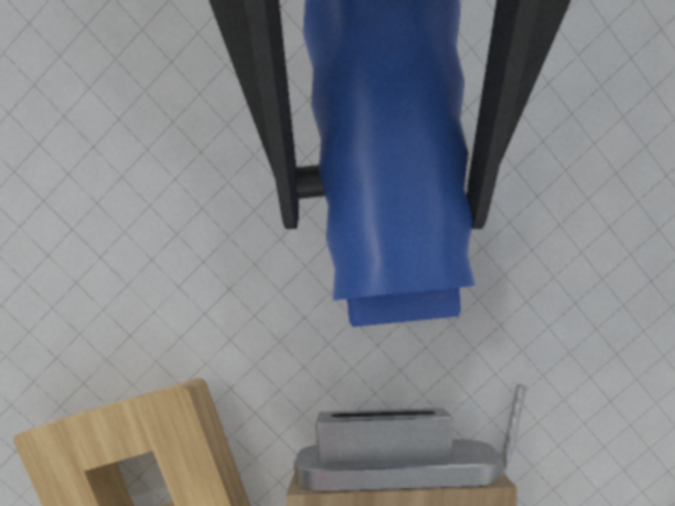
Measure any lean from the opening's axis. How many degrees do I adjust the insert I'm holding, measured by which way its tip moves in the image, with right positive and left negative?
-4°
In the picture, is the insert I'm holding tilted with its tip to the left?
No
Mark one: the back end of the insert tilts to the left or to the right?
left
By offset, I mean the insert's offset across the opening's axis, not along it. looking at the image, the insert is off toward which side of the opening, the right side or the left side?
the right side
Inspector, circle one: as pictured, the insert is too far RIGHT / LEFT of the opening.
Right
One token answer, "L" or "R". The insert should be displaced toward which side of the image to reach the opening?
L
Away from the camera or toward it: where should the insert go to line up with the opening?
Away from it
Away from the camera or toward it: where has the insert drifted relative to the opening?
Toward it
